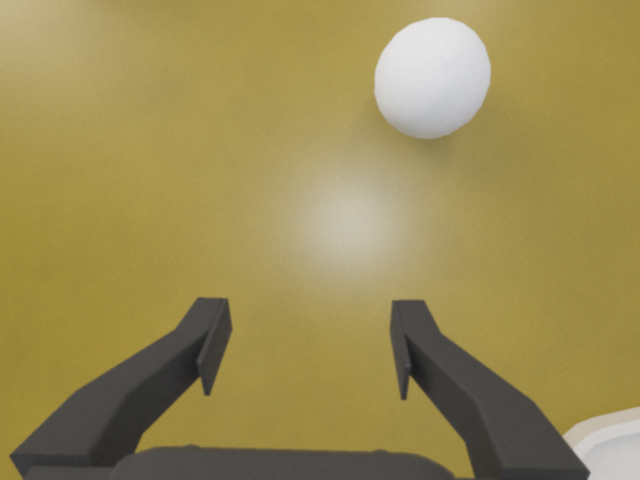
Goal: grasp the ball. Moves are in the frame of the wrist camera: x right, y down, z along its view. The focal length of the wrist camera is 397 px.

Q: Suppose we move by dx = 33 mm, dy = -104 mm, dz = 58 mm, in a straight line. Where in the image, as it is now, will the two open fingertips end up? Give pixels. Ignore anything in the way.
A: (324, 81) and (437, 80)

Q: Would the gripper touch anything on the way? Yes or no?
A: Yes
